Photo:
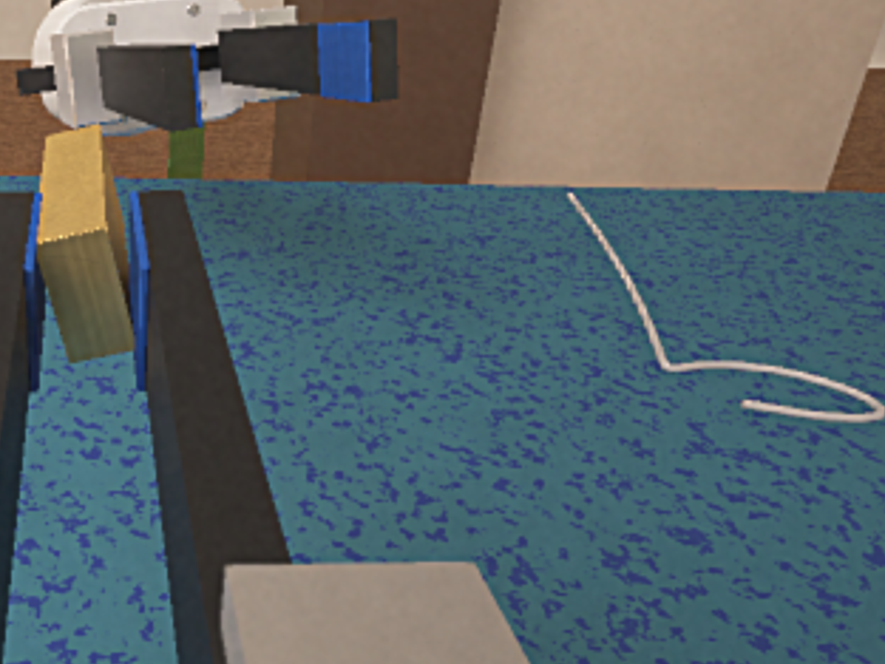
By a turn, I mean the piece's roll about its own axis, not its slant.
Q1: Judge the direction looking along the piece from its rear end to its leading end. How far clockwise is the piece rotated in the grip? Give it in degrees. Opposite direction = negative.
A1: -13

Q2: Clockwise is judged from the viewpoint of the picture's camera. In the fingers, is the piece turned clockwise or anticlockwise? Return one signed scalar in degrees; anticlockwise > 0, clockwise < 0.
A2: 13

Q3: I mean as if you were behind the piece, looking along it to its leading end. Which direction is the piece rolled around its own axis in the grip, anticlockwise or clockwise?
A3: Anticlockwise

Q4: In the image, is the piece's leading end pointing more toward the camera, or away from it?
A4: Away
